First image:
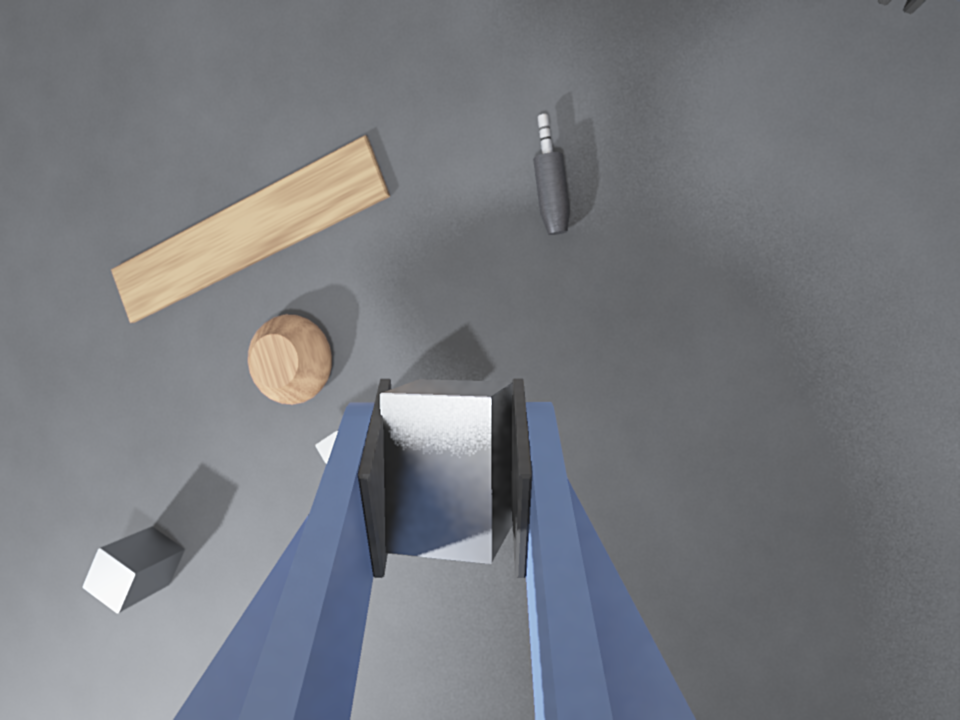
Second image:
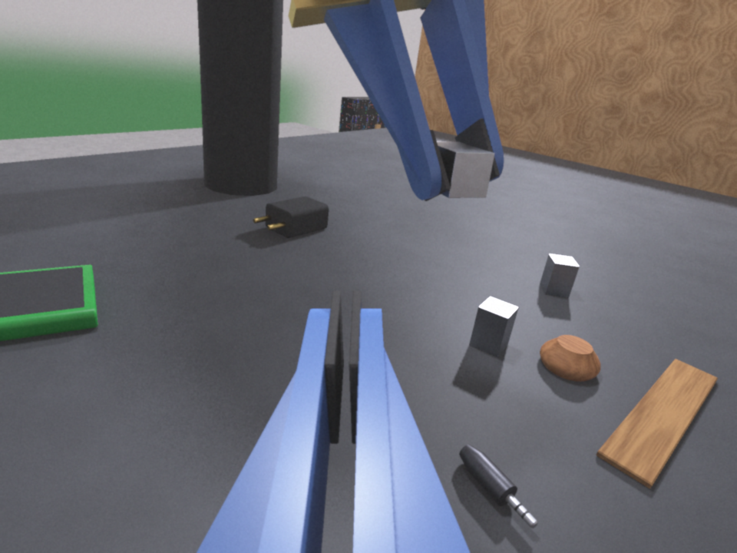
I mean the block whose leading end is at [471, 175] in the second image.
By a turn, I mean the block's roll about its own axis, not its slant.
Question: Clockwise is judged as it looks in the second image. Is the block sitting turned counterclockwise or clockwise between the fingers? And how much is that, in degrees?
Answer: 14 degrees clockwise

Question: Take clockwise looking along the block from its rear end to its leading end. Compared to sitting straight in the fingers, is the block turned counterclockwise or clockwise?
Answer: counterclockwise

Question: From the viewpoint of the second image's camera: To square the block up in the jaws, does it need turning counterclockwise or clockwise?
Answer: counterclockwise
